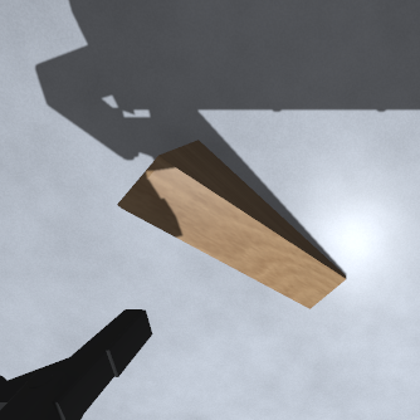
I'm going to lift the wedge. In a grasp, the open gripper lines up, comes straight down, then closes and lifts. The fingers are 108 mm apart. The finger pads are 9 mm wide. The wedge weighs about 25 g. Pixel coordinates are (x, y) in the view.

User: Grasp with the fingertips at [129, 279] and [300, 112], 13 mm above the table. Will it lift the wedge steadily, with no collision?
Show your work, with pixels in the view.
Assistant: Way in: clear.
The fingers overlap it by 16 mm from their tips.
Width at the pads: 25 mm
Once gripped, the pads press on it head-on.
Weight: about 25 g
Center of mass: [231, 221], 12 mm horizontally from the middle of where it's gripped
The pads can hold that.
Answer: Yes
